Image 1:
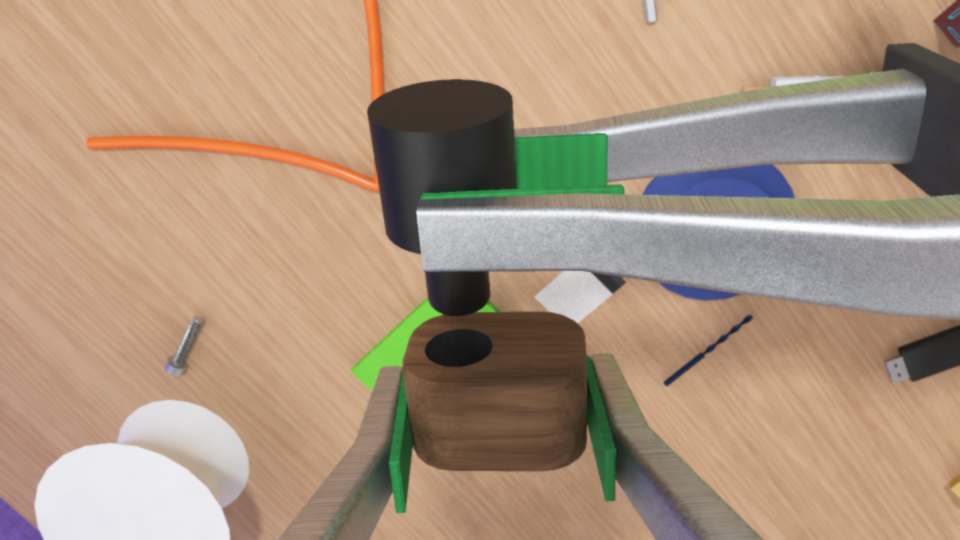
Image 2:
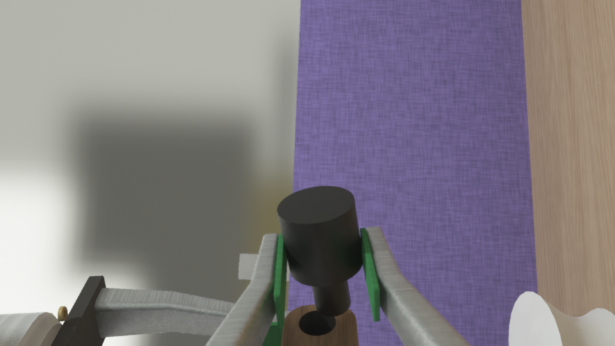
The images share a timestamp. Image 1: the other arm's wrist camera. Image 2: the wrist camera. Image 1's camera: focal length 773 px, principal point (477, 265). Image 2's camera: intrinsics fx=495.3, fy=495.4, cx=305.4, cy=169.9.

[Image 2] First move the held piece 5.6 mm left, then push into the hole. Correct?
Not yet. Swing the held piece's back end 5° right, pivoting on its leading end. Then make that move, and push it straight in.
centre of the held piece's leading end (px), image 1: (459, 298)
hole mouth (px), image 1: (458, 347)
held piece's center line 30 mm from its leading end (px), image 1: (444, 145)
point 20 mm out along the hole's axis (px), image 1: (449, 246)
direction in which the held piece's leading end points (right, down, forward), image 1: [0.07, 0.84, 0.53]
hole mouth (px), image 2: (317, 322)
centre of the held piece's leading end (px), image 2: (333, 305)
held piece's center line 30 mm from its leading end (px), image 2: (319, 224)
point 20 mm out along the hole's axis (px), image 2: (313, 271)
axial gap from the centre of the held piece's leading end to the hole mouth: 6.8 mm
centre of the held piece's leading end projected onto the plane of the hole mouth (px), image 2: (334, 322)
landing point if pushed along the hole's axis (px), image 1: (462, 330)

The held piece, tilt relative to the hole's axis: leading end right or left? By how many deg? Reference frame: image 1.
0°

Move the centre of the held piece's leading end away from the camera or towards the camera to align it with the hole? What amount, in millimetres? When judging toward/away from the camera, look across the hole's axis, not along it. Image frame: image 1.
towards, 5.5 mm
